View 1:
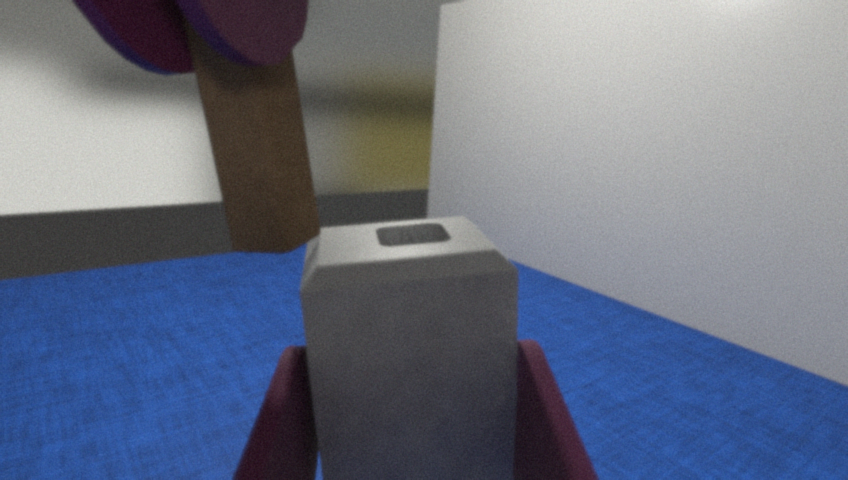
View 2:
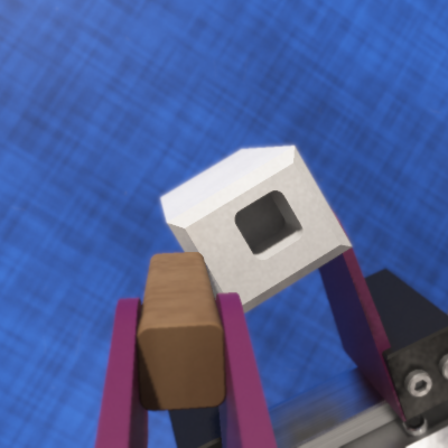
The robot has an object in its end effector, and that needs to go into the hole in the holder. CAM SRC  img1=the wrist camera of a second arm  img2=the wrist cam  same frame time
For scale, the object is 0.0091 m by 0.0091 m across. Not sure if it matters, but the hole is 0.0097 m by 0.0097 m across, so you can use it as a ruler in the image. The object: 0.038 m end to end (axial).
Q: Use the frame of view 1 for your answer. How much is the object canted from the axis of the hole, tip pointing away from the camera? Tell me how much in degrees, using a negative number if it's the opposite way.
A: 0

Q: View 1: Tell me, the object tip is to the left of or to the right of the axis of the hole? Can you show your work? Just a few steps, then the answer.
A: Tip at [278, 242], hole at [412, 234]
Gap along the axis ≈ 0.4 mm
Pushed straight in, it lands at [278, 245]
Its miss has a component of 133.9 px to the left
Scale that way ≈ 7.43 px/mm
Offset = 133.9 / 7.43 = 18.0 mm
Answer: Left

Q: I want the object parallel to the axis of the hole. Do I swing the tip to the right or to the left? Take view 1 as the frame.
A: Left

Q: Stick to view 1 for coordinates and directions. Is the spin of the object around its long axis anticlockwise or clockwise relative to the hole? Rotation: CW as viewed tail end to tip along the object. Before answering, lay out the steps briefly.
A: Across its tip, its midline runs from [250, 241] to [307, 243]
Matched to the hole, that would run from [243, 246] to [312, 237]
So it's rolled about 28° clockwise
Answer: Clockwise

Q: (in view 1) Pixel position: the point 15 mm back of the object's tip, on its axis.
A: [257, 128]

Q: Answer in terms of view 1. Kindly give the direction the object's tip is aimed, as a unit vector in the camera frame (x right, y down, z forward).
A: [0.09, 0.95, 0.31]

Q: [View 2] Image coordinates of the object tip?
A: [177, 278]

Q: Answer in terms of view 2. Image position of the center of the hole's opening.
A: [269, 225]

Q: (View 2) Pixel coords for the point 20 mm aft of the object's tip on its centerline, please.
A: [179, 314]

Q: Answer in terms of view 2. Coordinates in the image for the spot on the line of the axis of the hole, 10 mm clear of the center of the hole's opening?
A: [282, 233]

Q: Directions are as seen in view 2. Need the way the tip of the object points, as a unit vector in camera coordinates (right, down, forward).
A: [-0.06, -0.06, 1.00]

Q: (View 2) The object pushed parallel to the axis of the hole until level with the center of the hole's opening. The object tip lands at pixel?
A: [177, 278]
